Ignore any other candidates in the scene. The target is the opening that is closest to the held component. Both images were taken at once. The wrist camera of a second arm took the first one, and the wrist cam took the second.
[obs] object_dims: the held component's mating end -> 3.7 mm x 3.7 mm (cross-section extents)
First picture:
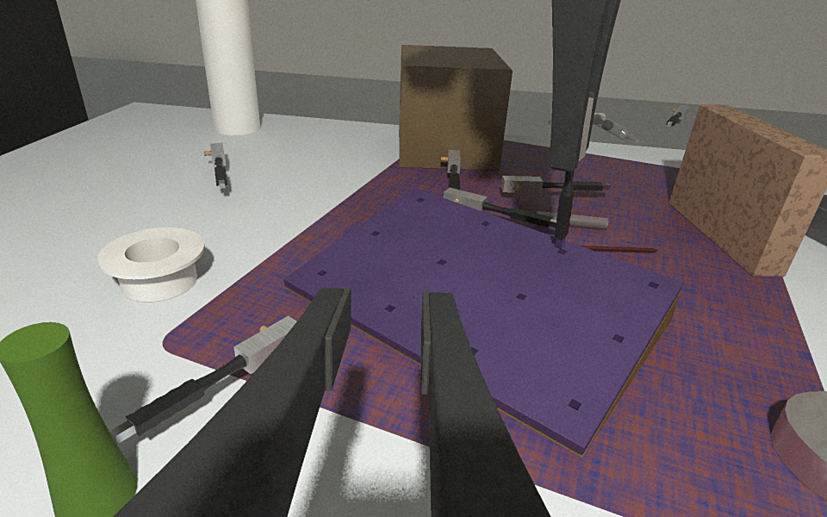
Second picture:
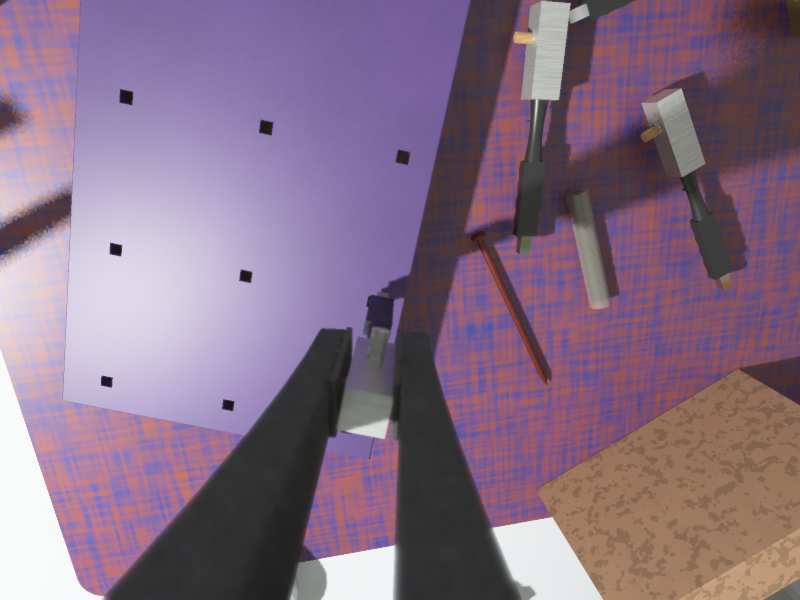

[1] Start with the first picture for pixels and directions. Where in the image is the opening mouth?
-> (562, 251)

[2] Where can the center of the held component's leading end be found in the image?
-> (560, 245)

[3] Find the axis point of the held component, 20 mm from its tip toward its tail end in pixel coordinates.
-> (564, 214)

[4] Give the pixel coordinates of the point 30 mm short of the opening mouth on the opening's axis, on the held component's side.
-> (568, 203)

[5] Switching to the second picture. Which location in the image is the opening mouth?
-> (373, 302)

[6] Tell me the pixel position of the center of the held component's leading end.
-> (382, 297)

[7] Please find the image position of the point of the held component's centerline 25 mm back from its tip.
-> (378, 322)

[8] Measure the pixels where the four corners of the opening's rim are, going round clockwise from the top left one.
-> (368, 295), (380, 297), (377, 309), (366, 306)

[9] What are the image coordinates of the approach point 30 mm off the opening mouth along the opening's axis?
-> (366, 332)

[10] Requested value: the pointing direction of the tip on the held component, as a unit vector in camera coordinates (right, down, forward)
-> [0.01, -0.28, 0.96]

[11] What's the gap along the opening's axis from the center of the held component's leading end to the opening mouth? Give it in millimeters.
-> 2 mm

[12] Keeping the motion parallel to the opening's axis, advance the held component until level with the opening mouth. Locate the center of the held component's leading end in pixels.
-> (382, 296)

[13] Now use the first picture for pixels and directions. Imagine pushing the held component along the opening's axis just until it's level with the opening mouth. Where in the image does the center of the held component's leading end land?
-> (559, 247)

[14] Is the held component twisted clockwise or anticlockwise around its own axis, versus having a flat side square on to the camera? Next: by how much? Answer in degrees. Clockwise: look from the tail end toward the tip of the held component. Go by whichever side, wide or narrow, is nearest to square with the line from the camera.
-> Unclear from this view: somewhere between 50° clockwise and 5° anticlockwise. I'd look again from closer, or from another side.

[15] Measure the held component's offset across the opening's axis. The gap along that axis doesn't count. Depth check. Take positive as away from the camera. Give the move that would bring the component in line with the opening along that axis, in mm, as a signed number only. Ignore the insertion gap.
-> -3

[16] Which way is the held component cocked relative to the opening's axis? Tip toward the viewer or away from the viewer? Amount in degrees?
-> 0°

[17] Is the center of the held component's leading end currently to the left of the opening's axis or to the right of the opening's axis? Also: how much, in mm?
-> 1 mm left

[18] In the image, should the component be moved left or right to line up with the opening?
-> Right

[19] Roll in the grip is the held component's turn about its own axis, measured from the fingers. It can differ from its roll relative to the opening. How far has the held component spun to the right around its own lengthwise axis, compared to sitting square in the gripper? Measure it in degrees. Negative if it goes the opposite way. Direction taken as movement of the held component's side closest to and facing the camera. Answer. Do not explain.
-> -10
